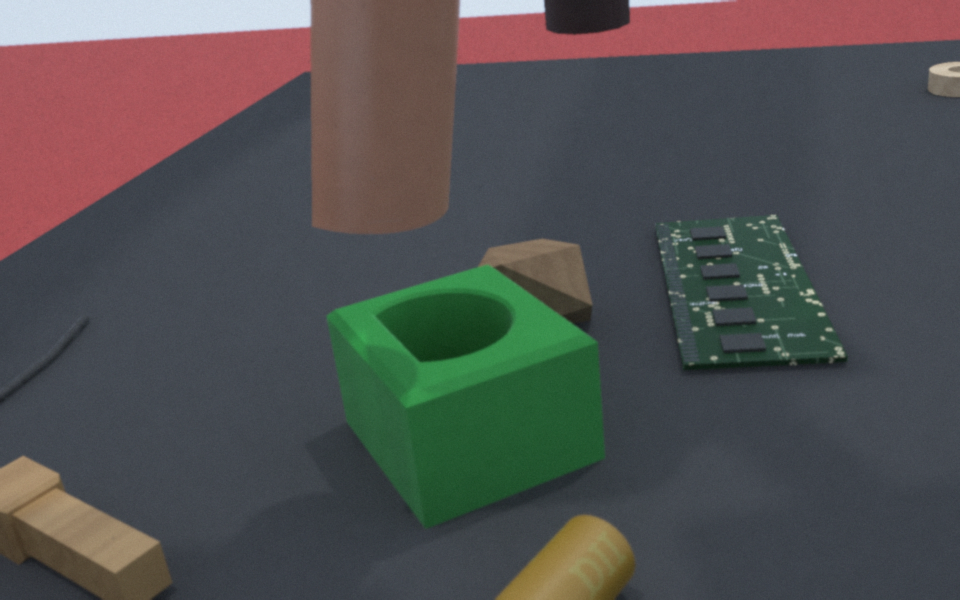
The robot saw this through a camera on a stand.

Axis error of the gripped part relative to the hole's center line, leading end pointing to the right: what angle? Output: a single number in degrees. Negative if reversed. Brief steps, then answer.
Leading end at (364, 200)
30 mm back along its center line: (367, 36)
If it were straight, that would be at (336, 35)
The difference has a component of 29.8 px to the right
At about 5.86 px/mm, that's 29.8 / 5.86 = 5.1 mm
Its upper end leans asin(5.1 / 30) = 10° that way, so its leading end points to the left
Final answer: -10
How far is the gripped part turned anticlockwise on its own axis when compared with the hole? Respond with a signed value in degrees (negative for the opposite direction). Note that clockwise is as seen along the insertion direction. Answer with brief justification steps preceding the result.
Across its leading end, its midline runs from (296, 198) to (430, 201)
Matched to the hole, that would run from (299, 207) to (425, 193)
So it's rolled about 20° clockwise
Final answer: -20
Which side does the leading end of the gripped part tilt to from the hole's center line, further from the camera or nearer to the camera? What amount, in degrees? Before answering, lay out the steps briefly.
If it were straight, the gripped part would be seen about 71° from end-on
It's seen about 68° from end-on
Its upper end leans 71 - 68 = 3° nearer to the camera, so its leading end points further from the camera
Final answer: further, 3°
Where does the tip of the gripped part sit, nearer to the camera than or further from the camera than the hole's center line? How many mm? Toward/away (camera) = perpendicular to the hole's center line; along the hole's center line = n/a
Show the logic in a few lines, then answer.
Leading end at (364, 200), hole at (436, 322)
Gap along the axis ≈ 32.9 mm
Pushed straight in, it lands at (390, 355)
Its miss has a component of 24.9 px nearer to the camera
Scale that way ≈ 2.23 px/mm
Offset = 24.9 / 2.23 = 11.2 mm
Final answer: nearer, 11.2 mm
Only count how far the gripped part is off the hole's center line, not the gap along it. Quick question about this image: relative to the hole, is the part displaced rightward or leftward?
It's displaced leftward.
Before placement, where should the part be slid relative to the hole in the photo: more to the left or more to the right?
It should be slid more to the right.
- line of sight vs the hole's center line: 64°
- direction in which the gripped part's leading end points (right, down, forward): [-0.07, 0.89, 0.46]
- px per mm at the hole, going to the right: 4.8
